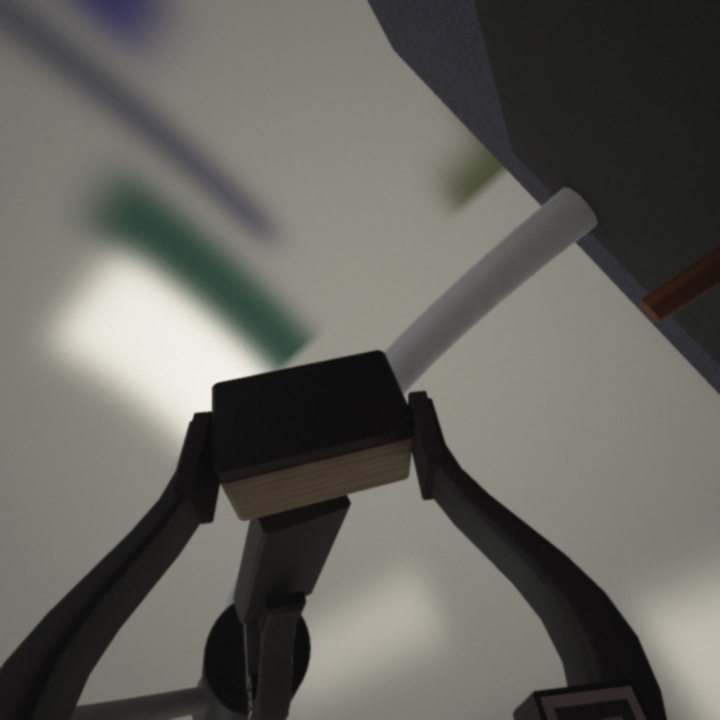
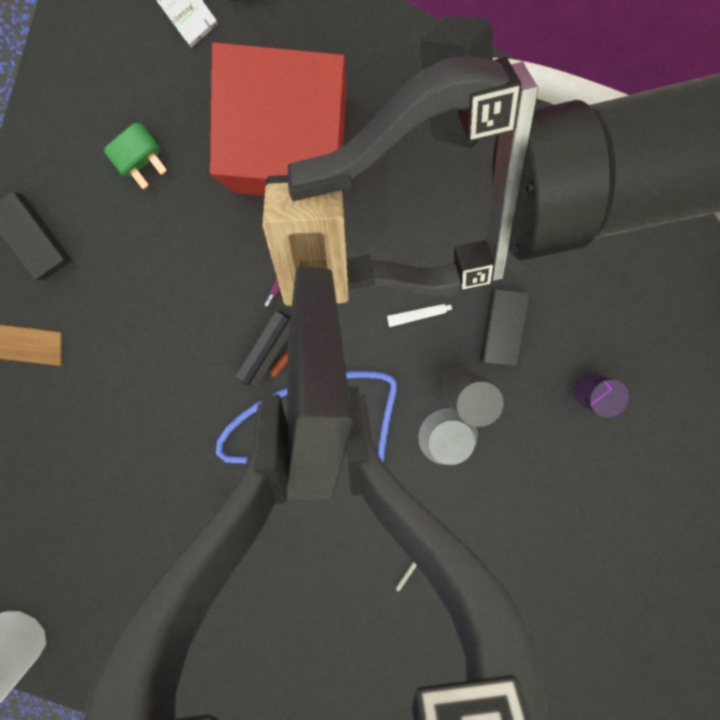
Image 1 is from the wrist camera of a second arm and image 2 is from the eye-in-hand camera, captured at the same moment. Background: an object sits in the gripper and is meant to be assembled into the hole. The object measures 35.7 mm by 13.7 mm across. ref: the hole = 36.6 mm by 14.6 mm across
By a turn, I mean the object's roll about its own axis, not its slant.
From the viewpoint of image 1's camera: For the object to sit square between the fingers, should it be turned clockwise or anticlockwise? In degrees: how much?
Clockwise, 14°
